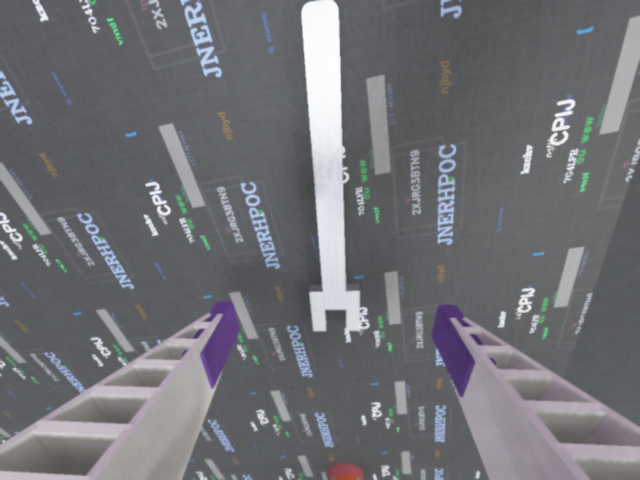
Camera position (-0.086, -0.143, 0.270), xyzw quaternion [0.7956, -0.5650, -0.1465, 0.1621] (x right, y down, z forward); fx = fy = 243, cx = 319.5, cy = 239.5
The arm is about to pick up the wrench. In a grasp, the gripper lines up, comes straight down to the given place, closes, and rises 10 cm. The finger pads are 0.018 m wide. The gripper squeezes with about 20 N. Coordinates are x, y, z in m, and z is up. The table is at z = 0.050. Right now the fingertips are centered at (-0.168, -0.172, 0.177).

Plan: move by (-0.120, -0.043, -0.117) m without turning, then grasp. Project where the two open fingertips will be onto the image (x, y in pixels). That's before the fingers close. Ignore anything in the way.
(291, 330) and (375, 331)

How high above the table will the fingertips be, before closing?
0.010 m

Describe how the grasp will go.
It swings in the fingers, since they grip too far from its center of mass.

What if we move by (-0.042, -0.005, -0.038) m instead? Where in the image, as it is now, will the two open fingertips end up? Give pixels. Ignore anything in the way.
(252, 323) and (388, 325)

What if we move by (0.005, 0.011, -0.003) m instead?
(220, 300) and (417, 303)

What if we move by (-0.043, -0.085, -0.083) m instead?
(351, 312) and (460, 314)

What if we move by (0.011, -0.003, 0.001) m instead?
(247, 303) and (453, 306)

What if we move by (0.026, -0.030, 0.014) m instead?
(304, 316) and (546, 321)

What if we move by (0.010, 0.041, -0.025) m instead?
(185, 254) and (358, 254)

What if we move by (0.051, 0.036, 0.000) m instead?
(173, 203) and (418, 201)
